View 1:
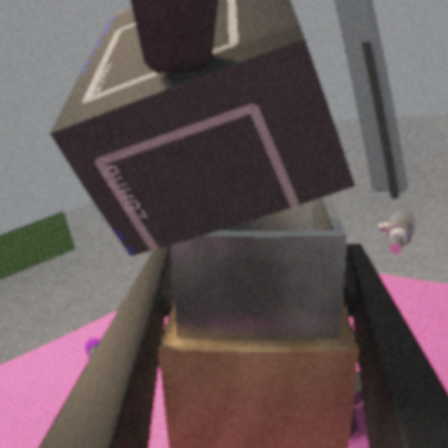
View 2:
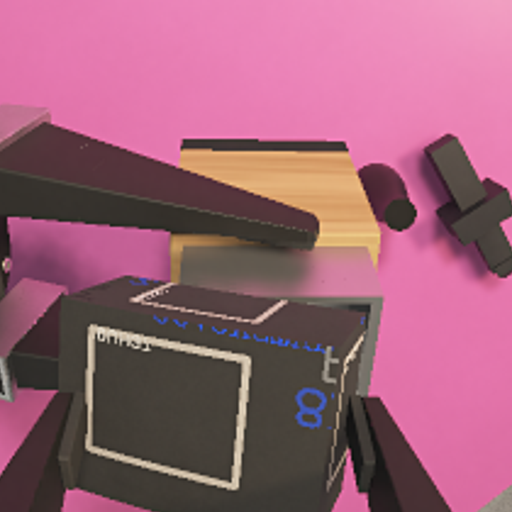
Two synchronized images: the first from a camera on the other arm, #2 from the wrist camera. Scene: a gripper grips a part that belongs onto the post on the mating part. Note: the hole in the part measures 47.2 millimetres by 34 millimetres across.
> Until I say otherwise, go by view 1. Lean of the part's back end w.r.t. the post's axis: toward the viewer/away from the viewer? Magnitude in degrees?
22° toward
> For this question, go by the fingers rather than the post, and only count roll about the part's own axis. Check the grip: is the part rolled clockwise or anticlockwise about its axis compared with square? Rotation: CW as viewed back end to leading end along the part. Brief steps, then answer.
Across its leading end, its midline runs from x=147, y=168 to x=327, y=106
Square in the fingers, that would run from x=146, y=172 to x=326, y=103
So it's rolled about 4° clockwise
Final answer: clockwise
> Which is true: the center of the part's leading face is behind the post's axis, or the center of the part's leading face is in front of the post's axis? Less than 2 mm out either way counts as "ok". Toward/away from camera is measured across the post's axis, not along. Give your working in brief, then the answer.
View 1: leading end at x=234, y=138, post at x=259, y=198
View 2: leading end at x=232, y=382, post at x=278, y=354
Let g be the gap along the axis, d the offset away from view 1's camera, and s the offset to the right in view 1
s ≈ -5.0 mm
In view 1 it looks 11.7 mm out along the axis: 0.95 g + 0.3 d + 0.01 s = 11.7
In view 2 it looks -10.0 mm across the axis (right is positive): 0.99 d - 0.11 s = -10.0
Solving: g = 15.7 mm, d = -10.7 mm
Final answer: in front
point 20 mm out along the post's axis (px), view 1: x=259, y=108
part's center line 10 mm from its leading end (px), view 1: x=215, y=96
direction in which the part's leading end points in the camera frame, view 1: [0.34, 0.82, 0.46]
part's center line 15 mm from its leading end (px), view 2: x=205, y=406
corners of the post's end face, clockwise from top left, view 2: x=177, y=295, x=384, y=296, x=366, y=404, x=180, y=405
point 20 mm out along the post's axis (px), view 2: x=284, y=413
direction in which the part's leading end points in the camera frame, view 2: [0.35, -0.06, 0.93]
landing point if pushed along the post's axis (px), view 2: x=232, y=337
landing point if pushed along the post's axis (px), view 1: x=235, y=214
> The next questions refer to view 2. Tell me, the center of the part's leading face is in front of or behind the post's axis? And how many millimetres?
5.6 mm in front
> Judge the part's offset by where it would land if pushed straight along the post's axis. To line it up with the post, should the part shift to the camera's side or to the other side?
the other side
